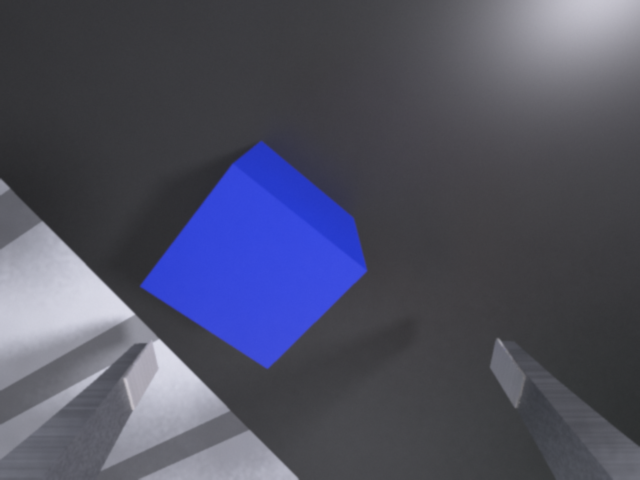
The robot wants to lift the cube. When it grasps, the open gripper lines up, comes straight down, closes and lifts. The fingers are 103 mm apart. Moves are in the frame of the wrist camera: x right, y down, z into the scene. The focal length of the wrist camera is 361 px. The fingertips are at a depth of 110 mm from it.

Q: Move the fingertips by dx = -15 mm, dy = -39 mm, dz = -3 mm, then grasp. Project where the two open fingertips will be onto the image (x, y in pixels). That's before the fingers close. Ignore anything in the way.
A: [101, 228] and [447, 225]

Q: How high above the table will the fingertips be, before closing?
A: 15 mm

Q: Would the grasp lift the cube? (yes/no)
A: yes

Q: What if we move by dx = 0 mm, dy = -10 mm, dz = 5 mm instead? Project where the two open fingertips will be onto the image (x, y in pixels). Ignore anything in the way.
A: [162, 319] and [485, 317]

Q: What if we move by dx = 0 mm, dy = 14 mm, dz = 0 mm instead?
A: [155, 398] and [492, 397]

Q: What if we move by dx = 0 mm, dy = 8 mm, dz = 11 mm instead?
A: [170, 366] and [476, 364]
